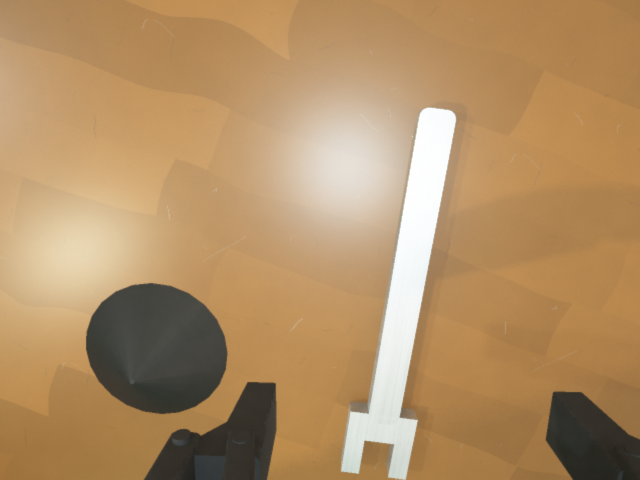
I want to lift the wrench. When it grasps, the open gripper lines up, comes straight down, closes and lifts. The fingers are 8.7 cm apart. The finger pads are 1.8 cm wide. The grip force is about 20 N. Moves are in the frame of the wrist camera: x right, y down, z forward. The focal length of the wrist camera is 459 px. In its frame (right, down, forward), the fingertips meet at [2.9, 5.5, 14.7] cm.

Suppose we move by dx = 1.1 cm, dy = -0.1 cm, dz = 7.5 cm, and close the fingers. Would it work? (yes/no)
no
